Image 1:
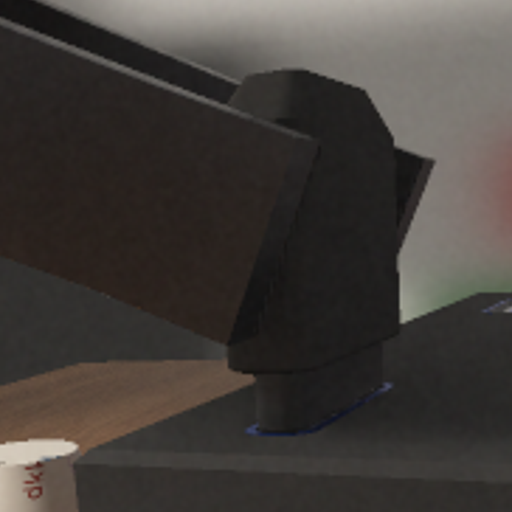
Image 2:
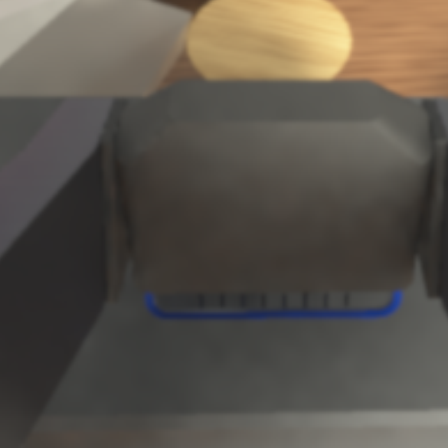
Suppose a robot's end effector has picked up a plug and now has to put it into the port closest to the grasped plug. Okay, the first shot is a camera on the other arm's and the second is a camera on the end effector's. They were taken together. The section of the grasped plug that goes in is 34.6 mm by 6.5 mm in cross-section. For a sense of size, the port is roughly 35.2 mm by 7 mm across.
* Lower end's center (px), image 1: x=326, y=404
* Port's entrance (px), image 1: x=326, y=405
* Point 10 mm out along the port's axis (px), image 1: x=322, y=330
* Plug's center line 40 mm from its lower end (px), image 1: x=309, y=89
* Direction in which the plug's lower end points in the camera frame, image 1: [0.07, 0.98, 0.19]
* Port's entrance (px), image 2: x=274, y=290
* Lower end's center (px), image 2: x=274, y=290
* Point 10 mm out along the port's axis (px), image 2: x=274, y=250
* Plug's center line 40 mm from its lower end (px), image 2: x=275, y=103
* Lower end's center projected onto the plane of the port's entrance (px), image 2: x=274, y=290
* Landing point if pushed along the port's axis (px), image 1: x=326, y=405
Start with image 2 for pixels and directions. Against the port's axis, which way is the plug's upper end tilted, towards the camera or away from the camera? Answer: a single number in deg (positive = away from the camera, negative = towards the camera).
0
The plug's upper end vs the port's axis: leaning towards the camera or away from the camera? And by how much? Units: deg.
0 deg
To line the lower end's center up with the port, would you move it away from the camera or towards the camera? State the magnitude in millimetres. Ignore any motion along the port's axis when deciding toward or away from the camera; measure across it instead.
0.0 mm
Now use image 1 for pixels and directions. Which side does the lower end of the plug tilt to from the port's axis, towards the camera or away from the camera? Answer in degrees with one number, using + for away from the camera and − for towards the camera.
0
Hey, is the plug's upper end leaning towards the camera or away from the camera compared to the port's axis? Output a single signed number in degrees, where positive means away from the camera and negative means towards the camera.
0
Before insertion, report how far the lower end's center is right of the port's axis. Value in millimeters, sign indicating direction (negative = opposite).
0.0
